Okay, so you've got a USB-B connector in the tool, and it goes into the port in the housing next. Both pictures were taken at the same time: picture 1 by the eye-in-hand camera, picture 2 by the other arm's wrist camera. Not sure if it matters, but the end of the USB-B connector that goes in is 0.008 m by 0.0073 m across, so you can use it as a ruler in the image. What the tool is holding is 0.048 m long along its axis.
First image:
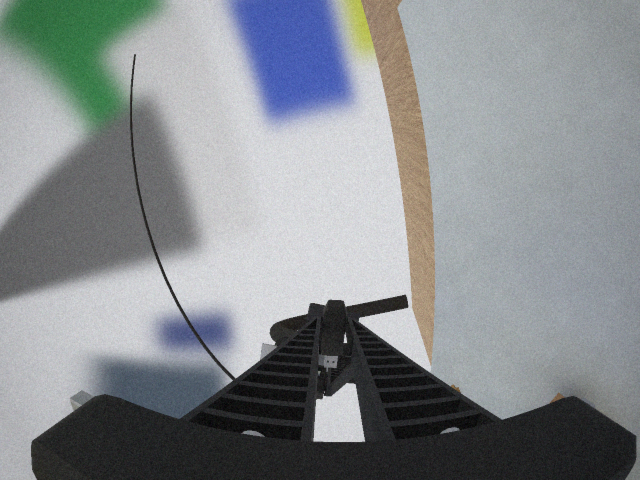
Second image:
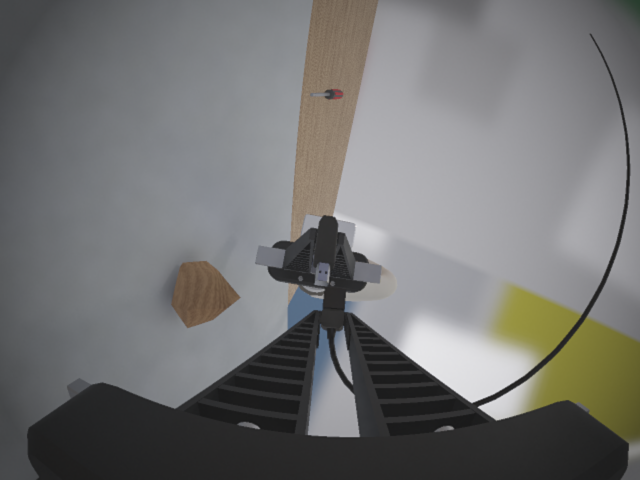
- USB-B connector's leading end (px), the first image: (330, 363)
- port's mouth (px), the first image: (315, 370)
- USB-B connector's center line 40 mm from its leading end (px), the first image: (334, 315)
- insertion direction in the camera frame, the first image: [-0.05, 0.94, 0.33]
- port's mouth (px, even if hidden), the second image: (335, 291)
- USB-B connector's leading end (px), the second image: (321, 283)
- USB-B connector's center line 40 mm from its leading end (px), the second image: (327, 228)
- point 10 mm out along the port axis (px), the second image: (337, 276)
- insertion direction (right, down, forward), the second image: [-0.11, 0.83, -0.55]
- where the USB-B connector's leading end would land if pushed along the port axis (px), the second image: (321, 285)
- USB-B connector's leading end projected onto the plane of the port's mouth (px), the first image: (330, 365)
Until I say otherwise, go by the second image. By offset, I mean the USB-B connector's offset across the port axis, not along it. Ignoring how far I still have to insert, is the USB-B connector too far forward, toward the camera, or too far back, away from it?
It's too far forward.
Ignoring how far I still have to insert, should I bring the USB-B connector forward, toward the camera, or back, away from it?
I should bring it back.
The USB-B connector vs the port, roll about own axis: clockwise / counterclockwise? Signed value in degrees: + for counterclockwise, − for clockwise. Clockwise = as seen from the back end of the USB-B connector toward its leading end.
8
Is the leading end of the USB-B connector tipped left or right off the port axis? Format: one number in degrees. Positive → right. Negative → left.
1
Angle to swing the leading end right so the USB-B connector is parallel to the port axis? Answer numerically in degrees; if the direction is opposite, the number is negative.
-1
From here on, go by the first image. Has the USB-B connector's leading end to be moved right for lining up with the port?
no
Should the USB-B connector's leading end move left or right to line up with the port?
left
